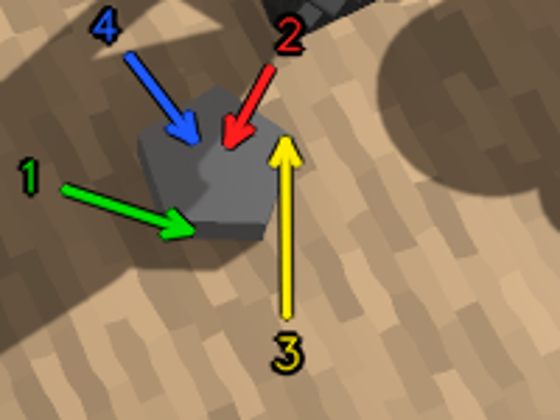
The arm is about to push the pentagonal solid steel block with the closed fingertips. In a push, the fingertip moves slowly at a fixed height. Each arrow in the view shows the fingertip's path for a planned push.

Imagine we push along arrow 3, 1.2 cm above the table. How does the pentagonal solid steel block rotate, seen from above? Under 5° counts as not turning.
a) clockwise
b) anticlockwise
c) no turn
b
